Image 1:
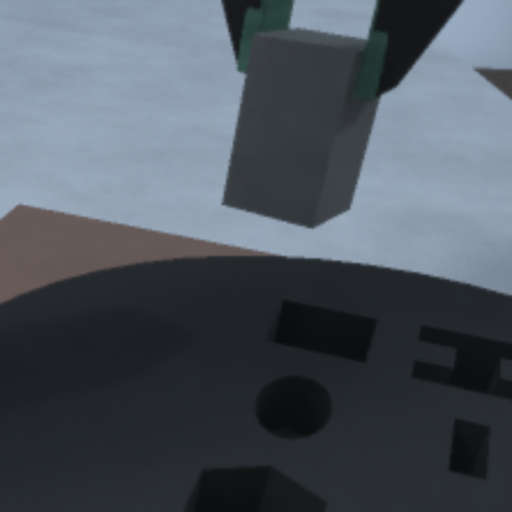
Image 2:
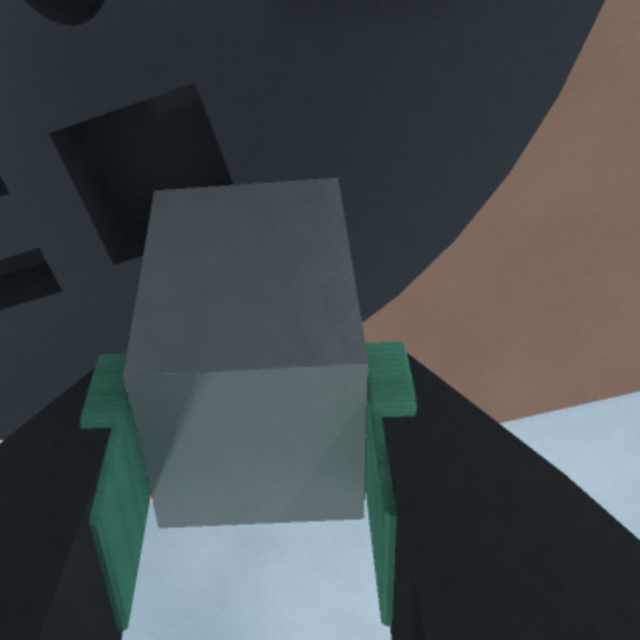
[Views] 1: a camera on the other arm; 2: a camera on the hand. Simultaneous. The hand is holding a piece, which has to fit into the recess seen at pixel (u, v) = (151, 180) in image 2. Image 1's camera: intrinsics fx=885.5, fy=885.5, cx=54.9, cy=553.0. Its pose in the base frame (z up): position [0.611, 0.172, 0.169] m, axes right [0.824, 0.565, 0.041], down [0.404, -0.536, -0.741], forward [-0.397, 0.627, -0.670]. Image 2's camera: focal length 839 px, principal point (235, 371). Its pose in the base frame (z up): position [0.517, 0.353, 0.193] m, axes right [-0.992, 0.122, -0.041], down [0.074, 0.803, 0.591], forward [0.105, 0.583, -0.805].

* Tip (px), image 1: (286, 207)
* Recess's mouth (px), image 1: (322, 329)
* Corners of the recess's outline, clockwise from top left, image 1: (283, 299), (377, 319), (365, 363), (264, 340)
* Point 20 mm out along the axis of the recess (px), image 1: (340, 263)
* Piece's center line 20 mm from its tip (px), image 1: (304, 129)
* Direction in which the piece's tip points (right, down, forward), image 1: [-0.08, 0.79, 0.60]
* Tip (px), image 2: (252, 260)
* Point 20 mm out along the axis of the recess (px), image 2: (137, 228)
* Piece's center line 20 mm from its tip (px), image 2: (252, 341)
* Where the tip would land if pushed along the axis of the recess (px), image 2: (256, 182)
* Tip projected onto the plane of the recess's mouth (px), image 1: (265, 307)

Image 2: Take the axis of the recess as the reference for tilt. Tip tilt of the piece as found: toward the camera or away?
As found, the tip is tilted 5° toward the camera.

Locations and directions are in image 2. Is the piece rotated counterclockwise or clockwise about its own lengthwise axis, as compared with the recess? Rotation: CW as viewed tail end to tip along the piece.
Clockwise

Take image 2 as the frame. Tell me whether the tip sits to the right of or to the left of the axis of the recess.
Right

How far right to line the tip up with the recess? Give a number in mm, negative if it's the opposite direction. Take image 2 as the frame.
-19.1

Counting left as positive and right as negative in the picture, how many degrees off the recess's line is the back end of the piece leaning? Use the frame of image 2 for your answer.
-3°

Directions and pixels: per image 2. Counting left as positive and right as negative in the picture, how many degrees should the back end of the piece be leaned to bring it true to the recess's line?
3°

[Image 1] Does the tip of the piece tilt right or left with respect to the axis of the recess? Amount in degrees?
1° left
